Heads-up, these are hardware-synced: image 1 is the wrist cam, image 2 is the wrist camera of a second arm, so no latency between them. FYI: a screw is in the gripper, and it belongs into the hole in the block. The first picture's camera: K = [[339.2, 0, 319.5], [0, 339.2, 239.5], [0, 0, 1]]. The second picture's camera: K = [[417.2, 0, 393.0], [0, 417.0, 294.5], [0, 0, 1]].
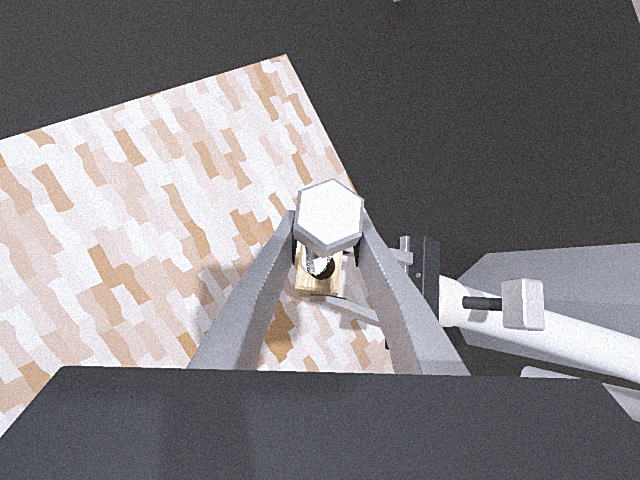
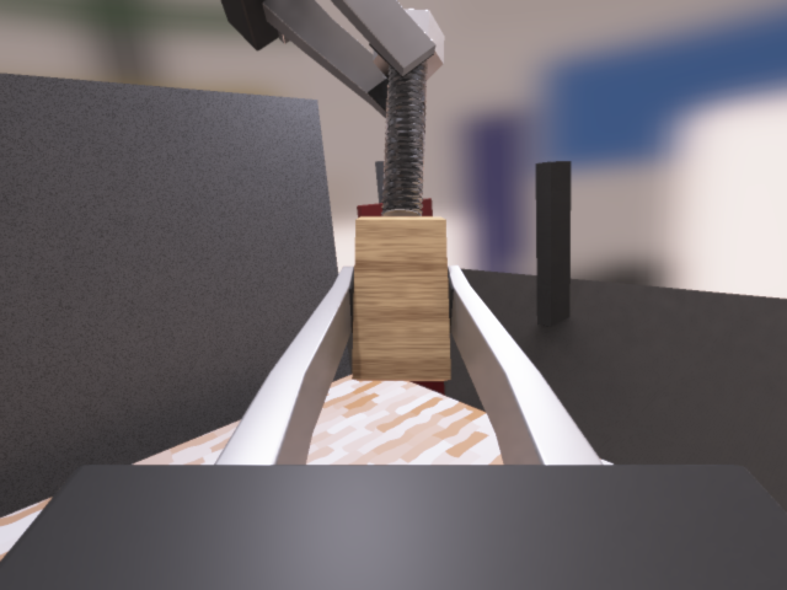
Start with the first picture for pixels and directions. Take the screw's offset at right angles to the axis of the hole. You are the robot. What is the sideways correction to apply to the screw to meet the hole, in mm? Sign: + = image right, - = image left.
+4.6 mm

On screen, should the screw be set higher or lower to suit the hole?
lower

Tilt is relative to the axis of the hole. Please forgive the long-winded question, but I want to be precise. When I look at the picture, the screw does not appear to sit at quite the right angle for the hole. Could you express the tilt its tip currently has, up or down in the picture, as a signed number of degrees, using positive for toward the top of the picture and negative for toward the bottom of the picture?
-2°

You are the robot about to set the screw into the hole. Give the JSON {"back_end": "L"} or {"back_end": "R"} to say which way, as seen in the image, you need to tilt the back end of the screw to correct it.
{"back_end": "L"}

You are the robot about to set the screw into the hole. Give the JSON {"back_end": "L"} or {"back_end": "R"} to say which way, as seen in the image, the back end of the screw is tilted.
{"back_end": "R"}

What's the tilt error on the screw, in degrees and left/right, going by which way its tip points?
4° left
